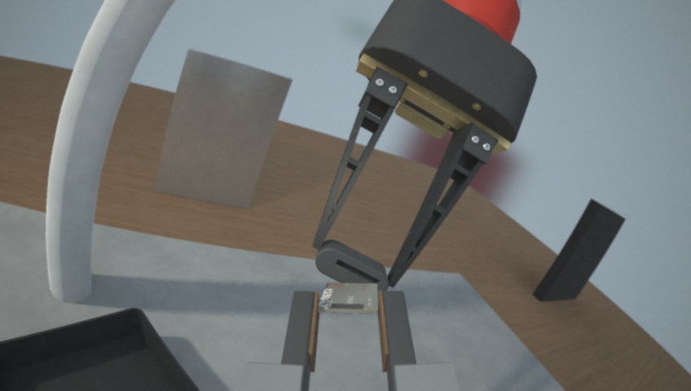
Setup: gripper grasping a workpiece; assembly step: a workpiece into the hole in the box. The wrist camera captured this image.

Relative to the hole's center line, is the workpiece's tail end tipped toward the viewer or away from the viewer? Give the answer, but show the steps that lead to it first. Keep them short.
If it were straight, the workpiece would be seen about 24° from end-on
It's seen about 19° from end-on
Its tail end leans 24 - 19 = 5° toward the viewer, so its leading end points away from the viewer
=> Toward
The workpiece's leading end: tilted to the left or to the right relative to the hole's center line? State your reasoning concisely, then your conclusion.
Leading end at (352, 285)
30 mm back along its center line: (348, 309)
If it were straight, that would be at (352, 315)
The difference has a component of 4.4 px to the left
At about 2.49 px/mm, that's 4.4 / 2.49 = 1.8 mm
Its tail end leans asin(1.8 / 30) = 3° that way, so its leading end points to the right
=> Right
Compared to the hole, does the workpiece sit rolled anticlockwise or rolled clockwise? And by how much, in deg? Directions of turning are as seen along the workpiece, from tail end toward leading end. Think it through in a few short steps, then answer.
Across its leading end, its midline runs from (327, 284) to (377, 285)
Matched to the hole, that would run from (330, 273) to (373, 296)
So it's rolled about 29° anticlockwise
=> 29° anticlockwise
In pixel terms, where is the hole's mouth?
(358, 273)
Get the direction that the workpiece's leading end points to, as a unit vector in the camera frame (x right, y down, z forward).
[0.06, -0.09, 0.99]
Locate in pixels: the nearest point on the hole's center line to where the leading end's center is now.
(358, 281)
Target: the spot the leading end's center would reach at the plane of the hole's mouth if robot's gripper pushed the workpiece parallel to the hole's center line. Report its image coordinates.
(351, 276)
